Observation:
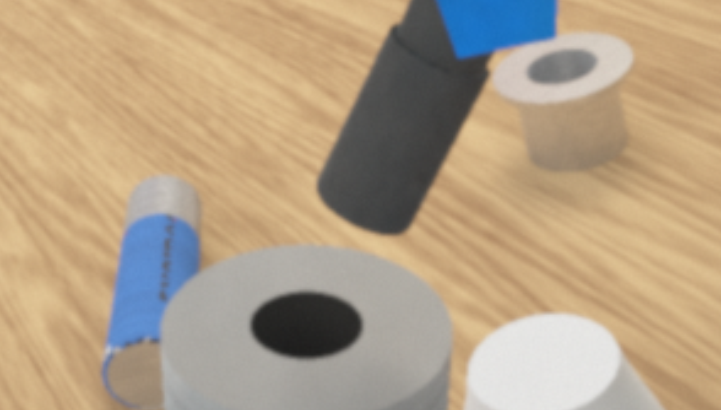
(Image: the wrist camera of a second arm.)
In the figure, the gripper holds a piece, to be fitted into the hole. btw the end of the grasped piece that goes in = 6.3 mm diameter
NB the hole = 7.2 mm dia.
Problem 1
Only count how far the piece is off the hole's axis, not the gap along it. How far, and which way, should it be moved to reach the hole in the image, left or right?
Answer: 3.3 mm left

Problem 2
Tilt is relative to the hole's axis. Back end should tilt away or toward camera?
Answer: toward

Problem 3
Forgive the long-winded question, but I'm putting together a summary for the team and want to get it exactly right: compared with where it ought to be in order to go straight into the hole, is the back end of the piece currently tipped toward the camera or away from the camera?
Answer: Away

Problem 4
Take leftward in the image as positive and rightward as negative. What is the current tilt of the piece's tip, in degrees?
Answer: 23°

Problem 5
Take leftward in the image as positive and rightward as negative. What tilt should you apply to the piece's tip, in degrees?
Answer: -23°
